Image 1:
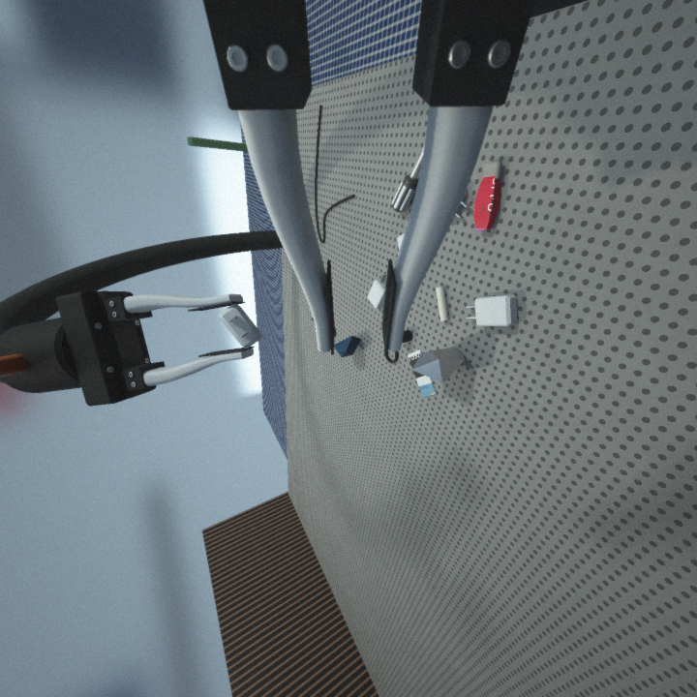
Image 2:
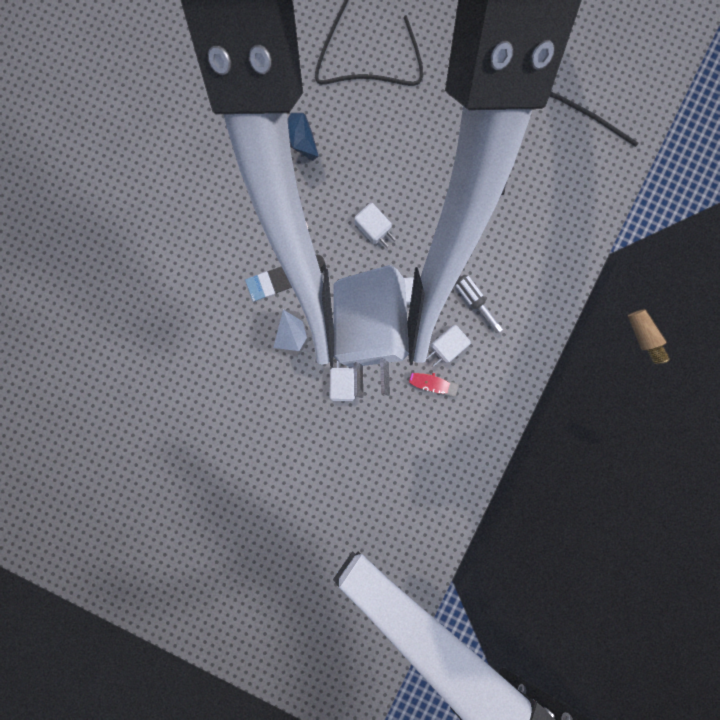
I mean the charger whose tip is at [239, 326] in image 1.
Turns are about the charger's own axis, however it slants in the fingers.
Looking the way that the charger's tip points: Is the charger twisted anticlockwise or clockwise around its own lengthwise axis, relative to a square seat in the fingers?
Clockwise
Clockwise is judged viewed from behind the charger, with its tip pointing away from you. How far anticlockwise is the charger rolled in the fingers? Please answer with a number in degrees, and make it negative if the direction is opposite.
-26
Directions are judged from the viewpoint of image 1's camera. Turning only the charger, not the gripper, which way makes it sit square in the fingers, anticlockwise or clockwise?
Clockwise
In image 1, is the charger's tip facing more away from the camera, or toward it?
Toward
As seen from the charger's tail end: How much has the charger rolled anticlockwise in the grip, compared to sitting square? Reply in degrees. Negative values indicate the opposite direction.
-26
